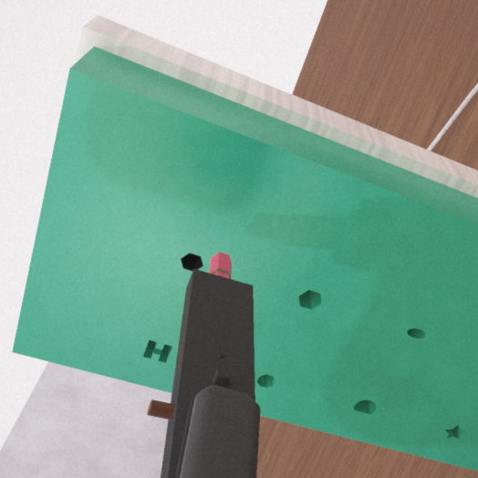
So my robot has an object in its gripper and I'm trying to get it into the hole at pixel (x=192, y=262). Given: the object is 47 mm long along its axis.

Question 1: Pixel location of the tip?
(221, 260)

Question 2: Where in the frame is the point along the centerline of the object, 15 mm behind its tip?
(218, 315)

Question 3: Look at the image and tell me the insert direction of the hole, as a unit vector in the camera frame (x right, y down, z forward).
[-0.04, -0.55, 0.83]

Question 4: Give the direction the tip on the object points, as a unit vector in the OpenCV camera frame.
[-0.08, -0.58, 0.81]

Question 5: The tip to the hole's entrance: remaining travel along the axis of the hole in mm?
11 mm

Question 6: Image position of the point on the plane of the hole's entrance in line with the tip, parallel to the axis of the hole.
(225, 229)

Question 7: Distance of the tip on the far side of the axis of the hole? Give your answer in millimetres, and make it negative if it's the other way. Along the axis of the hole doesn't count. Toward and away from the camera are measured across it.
-9

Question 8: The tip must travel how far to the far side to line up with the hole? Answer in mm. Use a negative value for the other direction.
9

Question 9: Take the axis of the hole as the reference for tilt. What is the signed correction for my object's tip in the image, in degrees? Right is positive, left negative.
2.6°

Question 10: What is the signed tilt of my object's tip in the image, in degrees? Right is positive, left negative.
-2.6°

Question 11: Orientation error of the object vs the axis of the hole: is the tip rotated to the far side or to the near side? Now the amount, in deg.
near side, 1.2°
